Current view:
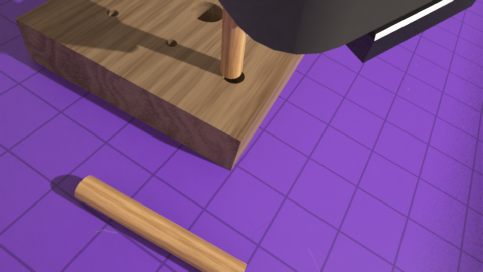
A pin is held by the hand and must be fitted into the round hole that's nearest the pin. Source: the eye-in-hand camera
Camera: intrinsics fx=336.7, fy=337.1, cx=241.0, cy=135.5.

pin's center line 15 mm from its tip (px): (233, 43)
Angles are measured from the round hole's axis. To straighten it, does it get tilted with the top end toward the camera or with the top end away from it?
Top away
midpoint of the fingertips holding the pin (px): (234, 12)
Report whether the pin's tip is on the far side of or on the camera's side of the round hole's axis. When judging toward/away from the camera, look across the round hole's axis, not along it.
far side
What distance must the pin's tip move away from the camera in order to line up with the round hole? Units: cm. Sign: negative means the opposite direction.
-0.15
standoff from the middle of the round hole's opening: 0.08 cm
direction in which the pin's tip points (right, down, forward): [-0.08, 0.52, 0.85]
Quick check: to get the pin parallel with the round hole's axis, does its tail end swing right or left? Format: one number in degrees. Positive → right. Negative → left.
6
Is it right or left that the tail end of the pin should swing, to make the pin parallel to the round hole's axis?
right
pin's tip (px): (231, 70)
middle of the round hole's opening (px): (233, 75)
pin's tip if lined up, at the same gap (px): (233, 73)
